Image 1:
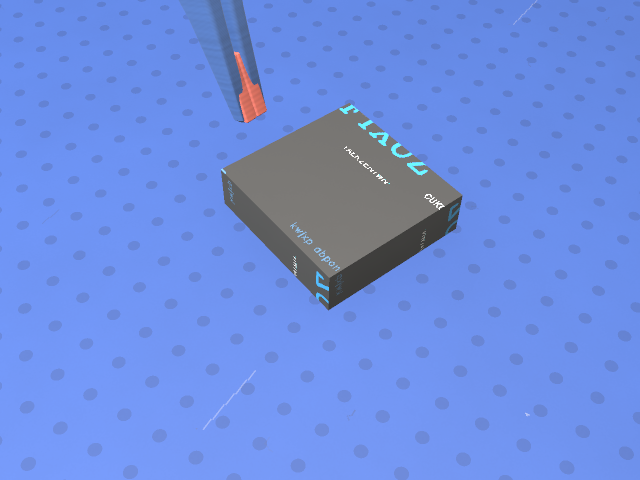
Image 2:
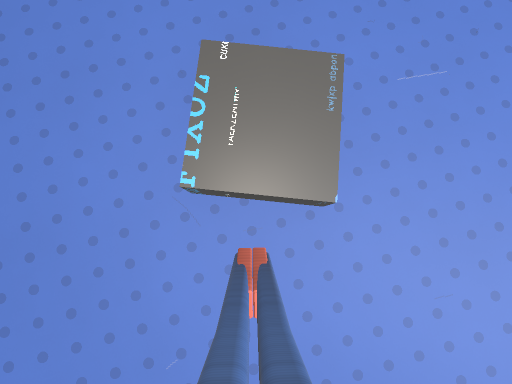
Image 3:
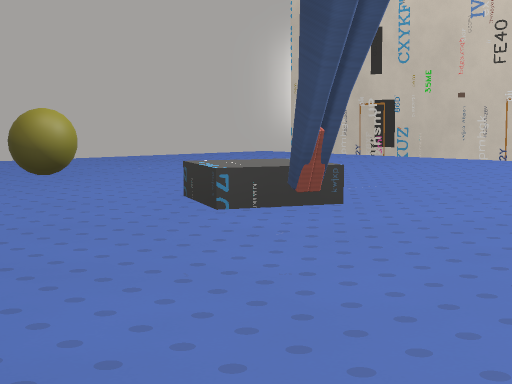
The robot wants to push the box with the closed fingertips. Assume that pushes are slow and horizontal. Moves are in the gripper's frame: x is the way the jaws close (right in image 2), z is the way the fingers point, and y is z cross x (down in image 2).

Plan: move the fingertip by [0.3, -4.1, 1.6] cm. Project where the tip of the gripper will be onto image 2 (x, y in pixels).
[256, 163]

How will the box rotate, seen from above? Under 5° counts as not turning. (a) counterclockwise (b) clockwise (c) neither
c
